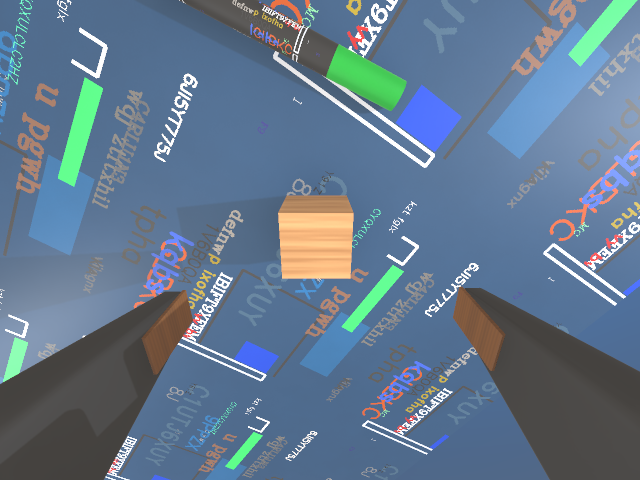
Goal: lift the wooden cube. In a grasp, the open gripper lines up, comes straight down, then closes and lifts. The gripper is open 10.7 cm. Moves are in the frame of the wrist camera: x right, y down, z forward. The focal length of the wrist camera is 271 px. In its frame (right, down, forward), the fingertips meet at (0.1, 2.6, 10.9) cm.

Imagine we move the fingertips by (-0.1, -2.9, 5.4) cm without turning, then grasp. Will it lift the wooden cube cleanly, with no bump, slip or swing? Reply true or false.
true
